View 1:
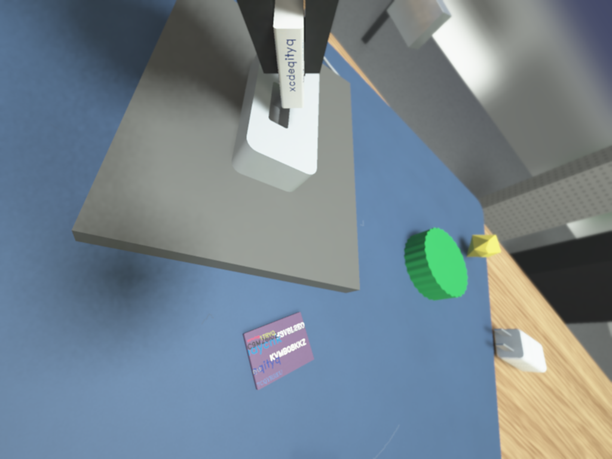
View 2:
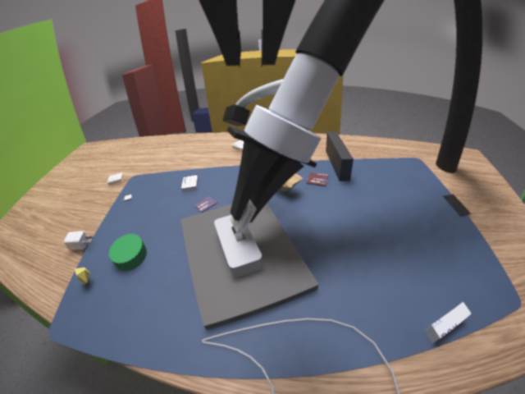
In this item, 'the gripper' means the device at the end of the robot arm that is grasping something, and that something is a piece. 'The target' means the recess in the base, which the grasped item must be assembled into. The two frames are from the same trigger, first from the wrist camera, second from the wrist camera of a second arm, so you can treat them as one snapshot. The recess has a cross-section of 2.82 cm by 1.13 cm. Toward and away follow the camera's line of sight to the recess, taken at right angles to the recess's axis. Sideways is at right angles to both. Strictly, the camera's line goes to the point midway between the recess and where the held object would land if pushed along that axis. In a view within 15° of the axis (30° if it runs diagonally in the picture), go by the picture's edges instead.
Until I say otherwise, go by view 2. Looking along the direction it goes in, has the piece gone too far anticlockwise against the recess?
Yes

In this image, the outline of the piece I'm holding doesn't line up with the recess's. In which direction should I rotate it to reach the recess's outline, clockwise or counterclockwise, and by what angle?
Clockwise, 3°.

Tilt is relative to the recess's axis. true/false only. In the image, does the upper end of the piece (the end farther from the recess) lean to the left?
false

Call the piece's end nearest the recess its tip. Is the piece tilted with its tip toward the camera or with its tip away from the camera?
It's tilted 9° with its tip toward the camera.

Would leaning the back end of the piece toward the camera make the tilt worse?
No

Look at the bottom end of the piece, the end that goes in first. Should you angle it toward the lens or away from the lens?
away
